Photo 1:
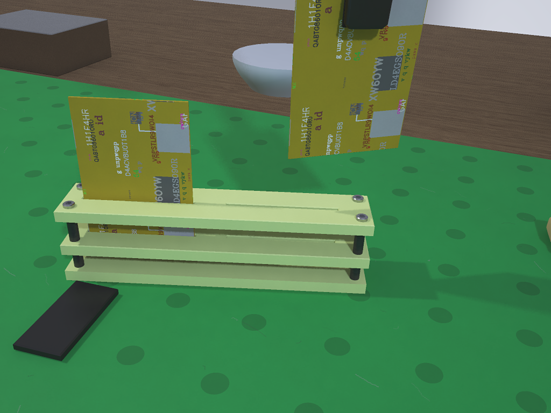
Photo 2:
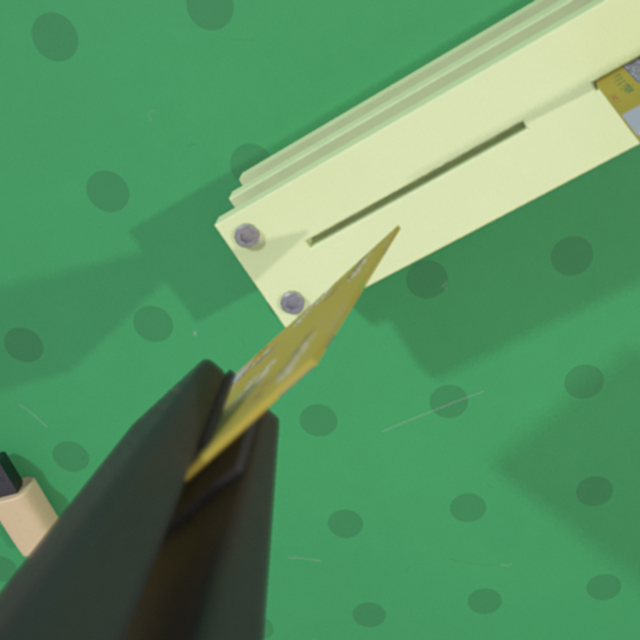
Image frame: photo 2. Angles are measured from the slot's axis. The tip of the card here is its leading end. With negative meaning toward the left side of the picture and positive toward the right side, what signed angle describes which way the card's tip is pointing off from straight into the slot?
+6.9°

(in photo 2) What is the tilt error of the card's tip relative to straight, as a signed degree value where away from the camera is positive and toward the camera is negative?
+9.2°

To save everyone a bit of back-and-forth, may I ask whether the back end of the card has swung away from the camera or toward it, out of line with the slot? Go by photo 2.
Toward

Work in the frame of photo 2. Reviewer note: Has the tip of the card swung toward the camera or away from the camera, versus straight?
The tip has swung 9.2° away from the camera.

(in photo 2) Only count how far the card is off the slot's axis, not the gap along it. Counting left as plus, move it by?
-19.1 mm

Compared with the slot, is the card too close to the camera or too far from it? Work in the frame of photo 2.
Too far

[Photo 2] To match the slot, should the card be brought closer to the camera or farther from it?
Closer

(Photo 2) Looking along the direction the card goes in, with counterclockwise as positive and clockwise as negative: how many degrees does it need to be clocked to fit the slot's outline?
-13.8°

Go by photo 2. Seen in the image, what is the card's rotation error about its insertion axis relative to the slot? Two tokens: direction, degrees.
anticlockwise 13.8

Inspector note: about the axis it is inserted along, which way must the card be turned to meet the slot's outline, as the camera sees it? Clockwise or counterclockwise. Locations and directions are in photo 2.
clockwise
